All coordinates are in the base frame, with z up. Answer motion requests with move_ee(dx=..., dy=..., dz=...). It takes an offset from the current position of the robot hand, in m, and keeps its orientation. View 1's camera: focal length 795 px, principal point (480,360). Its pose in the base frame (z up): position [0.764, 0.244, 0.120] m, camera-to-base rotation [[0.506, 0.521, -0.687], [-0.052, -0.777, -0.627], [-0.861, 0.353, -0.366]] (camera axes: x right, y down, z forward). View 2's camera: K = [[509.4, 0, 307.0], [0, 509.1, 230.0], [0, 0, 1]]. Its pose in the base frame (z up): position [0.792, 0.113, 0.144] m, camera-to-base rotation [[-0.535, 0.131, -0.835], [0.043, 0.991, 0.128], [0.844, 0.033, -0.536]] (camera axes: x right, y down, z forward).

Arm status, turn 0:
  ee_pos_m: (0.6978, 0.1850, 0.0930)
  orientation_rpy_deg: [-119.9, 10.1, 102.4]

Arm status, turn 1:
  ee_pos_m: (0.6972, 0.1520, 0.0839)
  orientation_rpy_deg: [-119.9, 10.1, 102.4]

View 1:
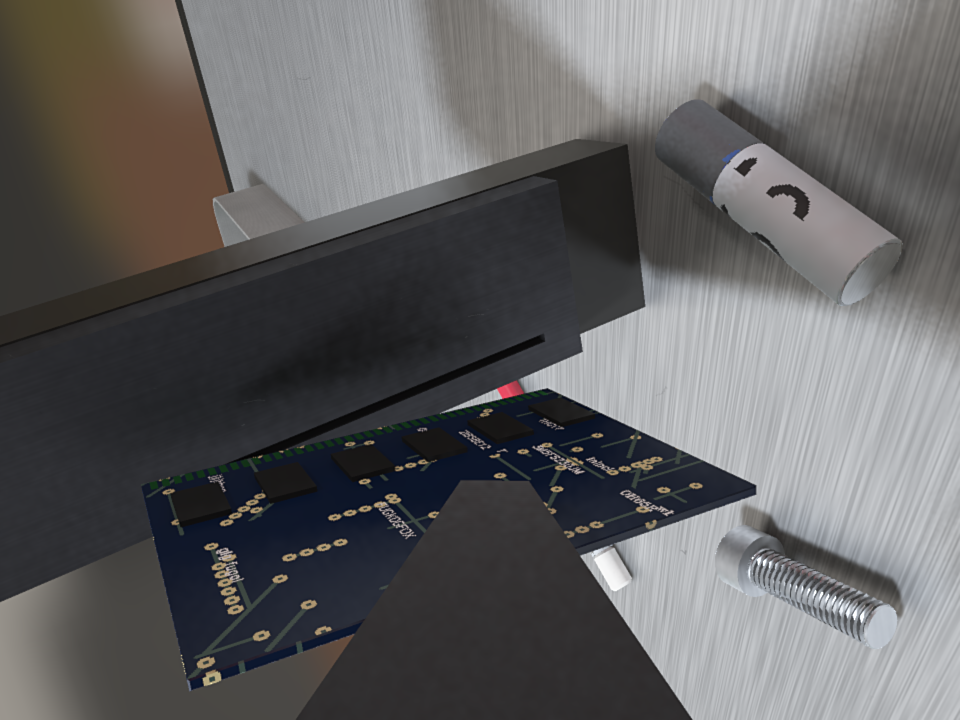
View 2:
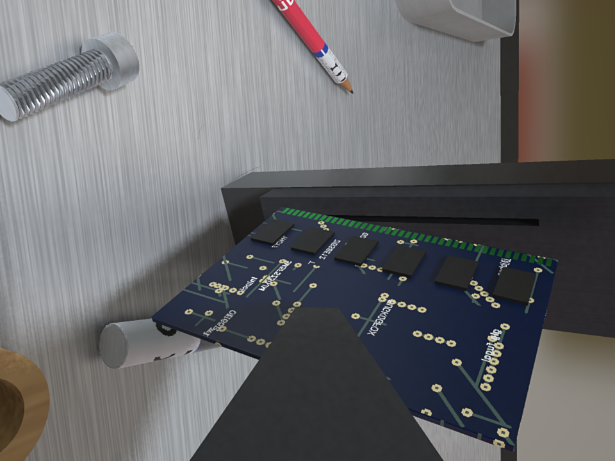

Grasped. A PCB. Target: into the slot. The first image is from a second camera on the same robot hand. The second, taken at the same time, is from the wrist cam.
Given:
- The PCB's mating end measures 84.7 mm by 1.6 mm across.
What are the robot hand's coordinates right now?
(0.6972, 0.1520, 0.0839)
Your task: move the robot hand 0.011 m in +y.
move_ee(dx=0.0000, dy=0.0110, dz=0.0000)
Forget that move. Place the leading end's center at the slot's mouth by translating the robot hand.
move_ee(dx=-0.0093, dy=-0.0027, dz=-0.0066)
